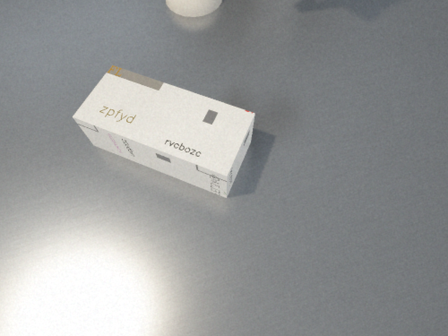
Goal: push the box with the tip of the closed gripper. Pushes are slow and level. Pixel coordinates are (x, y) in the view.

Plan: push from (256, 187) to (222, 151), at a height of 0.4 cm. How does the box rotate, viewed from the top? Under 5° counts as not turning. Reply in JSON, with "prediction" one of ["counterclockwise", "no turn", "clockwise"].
{"prediction": "counterclockwise"}
